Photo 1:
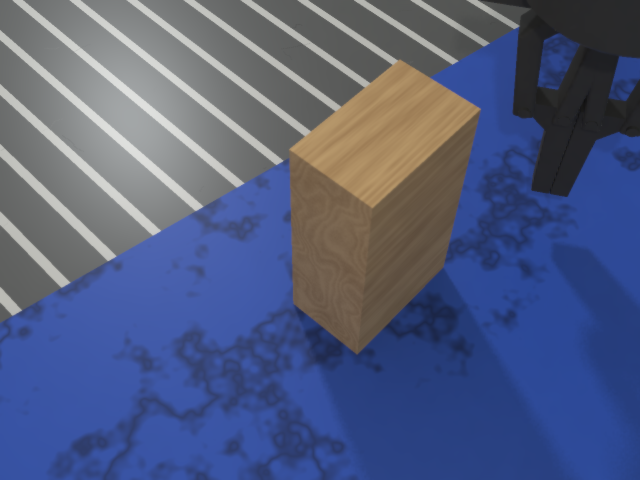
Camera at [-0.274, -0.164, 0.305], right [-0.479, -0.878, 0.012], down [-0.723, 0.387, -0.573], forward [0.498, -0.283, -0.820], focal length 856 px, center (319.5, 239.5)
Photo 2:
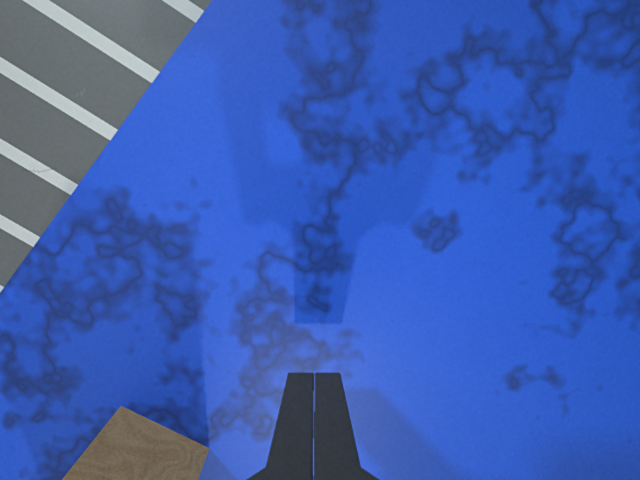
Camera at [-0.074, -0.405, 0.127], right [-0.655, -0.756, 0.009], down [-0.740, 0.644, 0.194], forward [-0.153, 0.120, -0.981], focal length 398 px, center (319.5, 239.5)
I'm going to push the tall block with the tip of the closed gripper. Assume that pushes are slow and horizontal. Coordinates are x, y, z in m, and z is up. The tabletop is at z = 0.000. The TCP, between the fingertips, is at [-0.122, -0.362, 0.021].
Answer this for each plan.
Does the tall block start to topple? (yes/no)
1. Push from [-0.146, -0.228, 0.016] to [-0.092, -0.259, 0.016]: no
